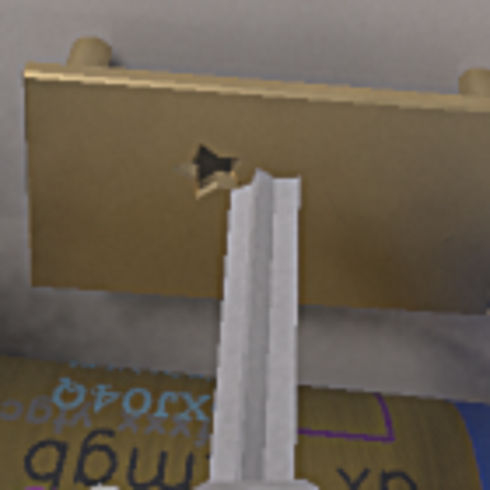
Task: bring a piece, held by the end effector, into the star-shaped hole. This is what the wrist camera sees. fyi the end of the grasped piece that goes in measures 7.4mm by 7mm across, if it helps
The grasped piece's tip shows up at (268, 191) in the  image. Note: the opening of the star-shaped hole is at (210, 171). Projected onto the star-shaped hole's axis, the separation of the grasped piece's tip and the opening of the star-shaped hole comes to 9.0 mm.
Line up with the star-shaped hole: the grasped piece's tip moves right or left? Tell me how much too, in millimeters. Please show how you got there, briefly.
Tip at (268, 191), star-shaped hole at (210, 171)
Gap along the axis ≈ 9.0 mm
Pushed straight in, it lands at (274, 123)
Its miss has a component of 57.4 px right
Scale that way ≈ 8.63 px/mm
Offset = 57.4 / 8.63 = 6.7 mm
Final answer: Left, 6.7 mm
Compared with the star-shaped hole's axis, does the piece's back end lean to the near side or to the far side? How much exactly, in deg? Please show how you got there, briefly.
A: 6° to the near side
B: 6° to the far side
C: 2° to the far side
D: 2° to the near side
If it were straight, the piece would be seen about 52° from end-on
It's seen about 54° from end-on
Its back end leans 54 - 52 = 2° to the far side, so its tip points to the near side
Final answer: C
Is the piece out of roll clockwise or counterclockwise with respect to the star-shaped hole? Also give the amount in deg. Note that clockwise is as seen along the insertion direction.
Counterclockwise, 3°
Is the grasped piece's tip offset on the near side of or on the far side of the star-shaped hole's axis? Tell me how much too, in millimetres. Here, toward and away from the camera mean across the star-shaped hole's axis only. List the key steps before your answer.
Tip at (268, 191), star-shaped hole at (210, 171)
Gap along the axis ≈ 9.0 mm
Pushed straight in, it lands at (274, 123)
Its miss has a component of 54.3 px to the near side
Scale that way ≈ 6.12 px/mm
Offset = 54.3 / 6.12 = 8.9 mm
Final answer: Near side, 8.9 mm
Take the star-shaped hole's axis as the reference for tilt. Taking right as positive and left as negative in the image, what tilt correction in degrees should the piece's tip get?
3°
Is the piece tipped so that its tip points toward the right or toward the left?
Its tip points toward the left.
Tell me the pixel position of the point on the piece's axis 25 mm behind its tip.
(256, 453)
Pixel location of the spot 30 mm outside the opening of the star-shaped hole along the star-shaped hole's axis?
(168, 450)
